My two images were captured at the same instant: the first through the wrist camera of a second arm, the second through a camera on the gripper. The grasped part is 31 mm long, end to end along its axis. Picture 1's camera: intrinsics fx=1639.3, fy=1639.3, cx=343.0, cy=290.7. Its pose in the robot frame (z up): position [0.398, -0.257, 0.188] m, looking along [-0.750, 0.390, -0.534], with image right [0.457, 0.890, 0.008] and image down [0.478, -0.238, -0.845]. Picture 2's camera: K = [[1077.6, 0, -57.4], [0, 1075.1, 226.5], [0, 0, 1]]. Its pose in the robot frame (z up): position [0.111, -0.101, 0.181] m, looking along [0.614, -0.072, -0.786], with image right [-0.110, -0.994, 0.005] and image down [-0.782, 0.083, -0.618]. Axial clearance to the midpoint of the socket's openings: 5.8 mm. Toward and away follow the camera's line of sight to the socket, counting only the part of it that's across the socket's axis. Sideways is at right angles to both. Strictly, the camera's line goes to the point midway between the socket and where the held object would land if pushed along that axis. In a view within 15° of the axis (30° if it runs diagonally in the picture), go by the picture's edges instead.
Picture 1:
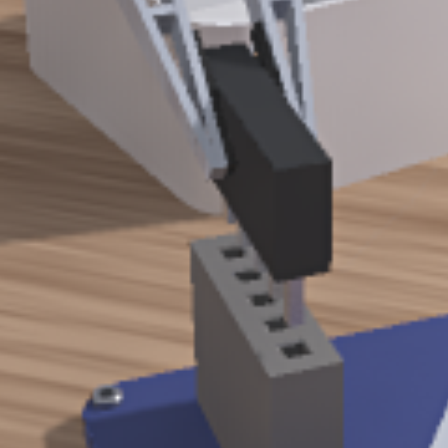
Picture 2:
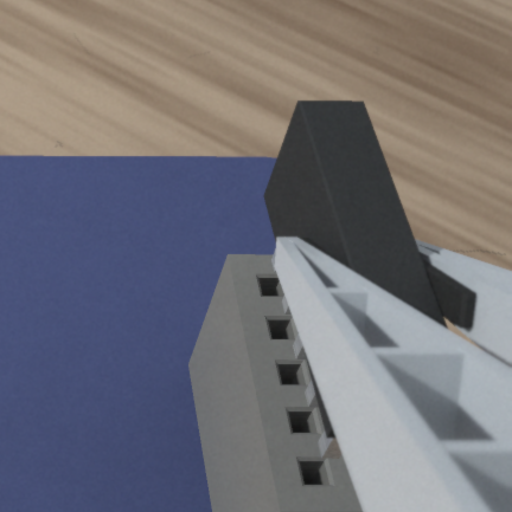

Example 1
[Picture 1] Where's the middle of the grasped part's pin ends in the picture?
(261, 268)
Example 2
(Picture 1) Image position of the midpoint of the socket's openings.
(262, 297)
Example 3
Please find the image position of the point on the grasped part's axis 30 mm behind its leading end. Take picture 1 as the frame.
(258, 107)
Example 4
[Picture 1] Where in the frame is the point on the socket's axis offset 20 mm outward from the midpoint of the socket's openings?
(259, 192)
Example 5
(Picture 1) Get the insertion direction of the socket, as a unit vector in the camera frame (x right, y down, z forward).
[-0.01, 0.85, 0.53]
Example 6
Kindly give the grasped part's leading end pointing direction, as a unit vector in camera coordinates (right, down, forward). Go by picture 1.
[-0.01, 0.82, 0.57]
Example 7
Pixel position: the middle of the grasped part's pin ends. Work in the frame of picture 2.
(302, 352)
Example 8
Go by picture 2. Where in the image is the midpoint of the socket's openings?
(292, 372)
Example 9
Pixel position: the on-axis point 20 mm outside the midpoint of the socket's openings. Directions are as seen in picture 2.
(330, 297)
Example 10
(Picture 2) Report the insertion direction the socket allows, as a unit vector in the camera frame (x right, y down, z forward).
[-0.01, 0.62, 0.79]
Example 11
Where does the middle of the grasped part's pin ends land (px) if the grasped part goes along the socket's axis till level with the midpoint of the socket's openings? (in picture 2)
(292, 372)
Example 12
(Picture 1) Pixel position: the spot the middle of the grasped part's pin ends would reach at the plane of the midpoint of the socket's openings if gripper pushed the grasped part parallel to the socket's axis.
(262, 297)
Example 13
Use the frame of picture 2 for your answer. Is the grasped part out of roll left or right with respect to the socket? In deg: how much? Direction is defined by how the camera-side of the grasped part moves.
0 deg
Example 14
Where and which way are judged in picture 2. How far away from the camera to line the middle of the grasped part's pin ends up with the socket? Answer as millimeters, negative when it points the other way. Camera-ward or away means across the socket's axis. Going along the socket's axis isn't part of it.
0.0
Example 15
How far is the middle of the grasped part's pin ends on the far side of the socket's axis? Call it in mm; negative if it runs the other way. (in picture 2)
0.0
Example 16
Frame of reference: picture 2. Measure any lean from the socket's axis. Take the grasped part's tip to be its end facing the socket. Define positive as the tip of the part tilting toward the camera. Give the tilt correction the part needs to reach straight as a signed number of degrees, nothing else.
-2
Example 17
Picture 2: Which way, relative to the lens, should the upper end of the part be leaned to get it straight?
Toward the lens
